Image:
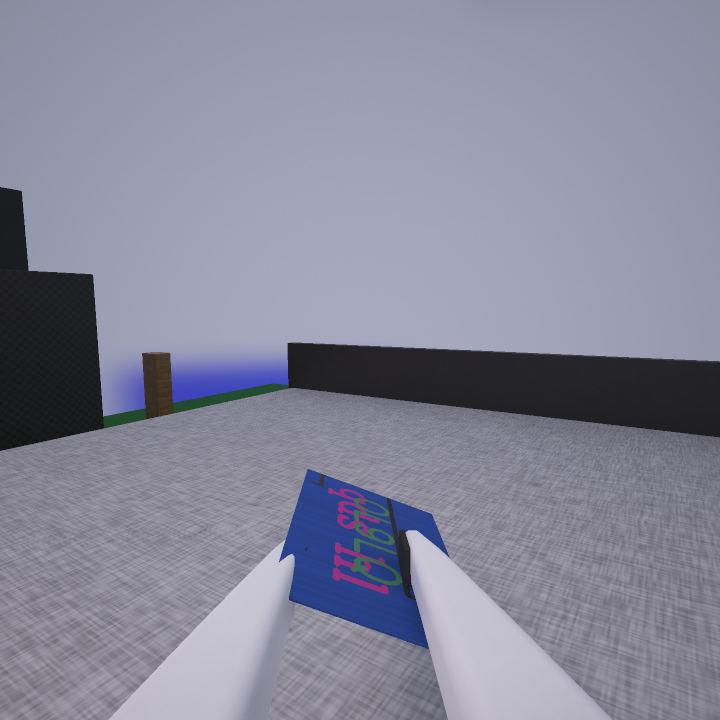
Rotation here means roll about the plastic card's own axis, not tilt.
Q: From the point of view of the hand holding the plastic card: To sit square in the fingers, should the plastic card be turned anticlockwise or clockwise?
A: Anticlockwise

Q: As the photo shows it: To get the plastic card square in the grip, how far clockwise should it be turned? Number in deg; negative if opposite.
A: -21

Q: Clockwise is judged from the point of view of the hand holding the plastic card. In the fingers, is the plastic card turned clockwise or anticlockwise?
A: Clockwise

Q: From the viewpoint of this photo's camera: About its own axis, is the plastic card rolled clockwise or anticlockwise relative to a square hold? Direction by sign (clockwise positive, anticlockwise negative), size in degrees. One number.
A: 21
